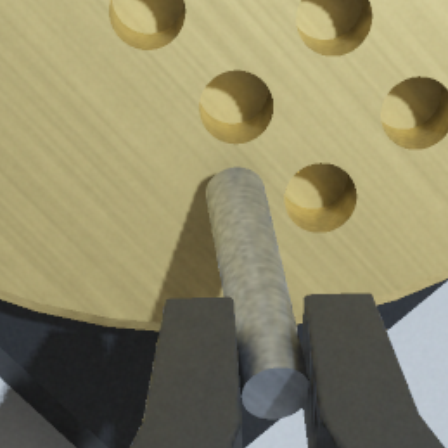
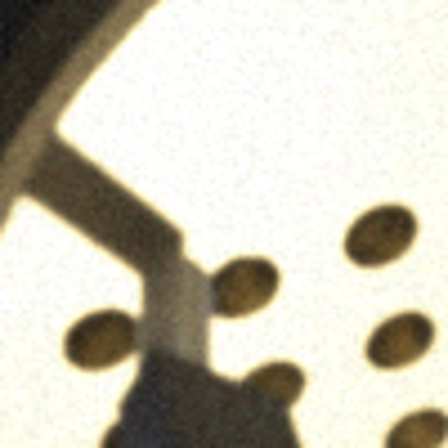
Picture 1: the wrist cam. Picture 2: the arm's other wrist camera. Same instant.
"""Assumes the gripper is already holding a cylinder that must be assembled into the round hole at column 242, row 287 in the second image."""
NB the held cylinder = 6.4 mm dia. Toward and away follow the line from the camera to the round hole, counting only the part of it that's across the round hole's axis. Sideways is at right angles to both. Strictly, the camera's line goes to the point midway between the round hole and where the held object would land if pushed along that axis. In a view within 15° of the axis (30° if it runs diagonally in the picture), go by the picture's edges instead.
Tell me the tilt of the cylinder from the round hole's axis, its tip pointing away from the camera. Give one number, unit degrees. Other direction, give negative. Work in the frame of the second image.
+11

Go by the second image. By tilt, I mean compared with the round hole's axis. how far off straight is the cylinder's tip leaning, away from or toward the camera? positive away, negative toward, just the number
+11°

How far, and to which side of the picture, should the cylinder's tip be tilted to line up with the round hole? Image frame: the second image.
14° to the left

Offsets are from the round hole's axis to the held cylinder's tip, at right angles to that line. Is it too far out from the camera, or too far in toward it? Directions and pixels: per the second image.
Too far in toward the camera, 7 mm.

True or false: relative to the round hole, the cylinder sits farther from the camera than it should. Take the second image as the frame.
False
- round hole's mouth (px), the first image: (236, 107)
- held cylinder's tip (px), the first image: (235, 192)
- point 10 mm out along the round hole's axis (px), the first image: (240, 131)
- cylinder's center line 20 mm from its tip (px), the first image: (258, 307)
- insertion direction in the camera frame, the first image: [-0.02, -0.42, 0.91]
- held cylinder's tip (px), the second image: (175, 283)
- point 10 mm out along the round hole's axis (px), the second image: (277, 354)
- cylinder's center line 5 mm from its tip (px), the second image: (174, 315)
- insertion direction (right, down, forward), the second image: [-0.25, -0.69, 0.68]
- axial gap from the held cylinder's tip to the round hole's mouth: 0.003 m
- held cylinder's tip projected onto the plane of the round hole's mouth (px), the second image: (166, 263)
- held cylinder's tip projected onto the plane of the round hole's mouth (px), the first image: (234, 184)
